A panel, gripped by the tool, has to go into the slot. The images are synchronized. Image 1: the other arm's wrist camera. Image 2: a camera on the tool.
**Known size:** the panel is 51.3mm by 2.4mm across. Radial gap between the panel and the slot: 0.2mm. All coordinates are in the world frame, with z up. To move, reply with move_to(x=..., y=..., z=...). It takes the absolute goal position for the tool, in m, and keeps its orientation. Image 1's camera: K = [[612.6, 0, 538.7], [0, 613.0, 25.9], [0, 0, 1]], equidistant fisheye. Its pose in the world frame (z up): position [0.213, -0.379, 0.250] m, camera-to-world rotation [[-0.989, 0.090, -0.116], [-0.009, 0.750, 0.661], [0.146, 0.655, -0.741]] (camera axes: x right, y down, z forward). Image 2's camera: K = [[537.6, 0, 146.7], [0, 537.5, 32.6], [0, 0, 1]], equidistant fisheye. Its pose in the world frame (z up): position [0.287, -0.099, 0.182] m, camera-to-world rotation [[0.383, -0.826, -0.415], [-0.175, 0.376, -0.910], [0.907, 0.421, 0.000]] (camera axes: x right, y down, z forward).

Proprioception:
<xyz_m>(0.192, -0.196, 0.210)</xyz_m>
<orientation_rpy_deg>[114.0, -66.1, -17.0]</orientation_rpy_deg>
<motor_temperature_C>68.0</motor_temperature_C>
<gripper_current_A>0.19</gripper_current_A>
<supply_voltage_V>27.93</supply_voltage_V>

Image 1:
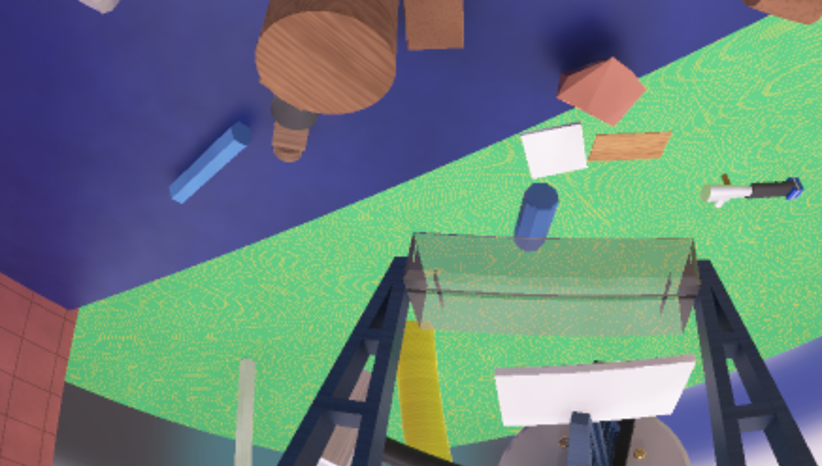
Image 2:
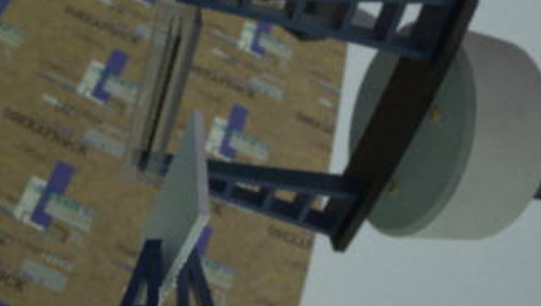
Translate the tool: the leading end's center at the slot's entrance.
move_to(x=0.202, y=-0.212, z=0.199)
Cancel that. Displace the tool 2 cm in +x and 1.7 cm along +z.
move_to(x=0.212, y=-0.196, z=0.227)
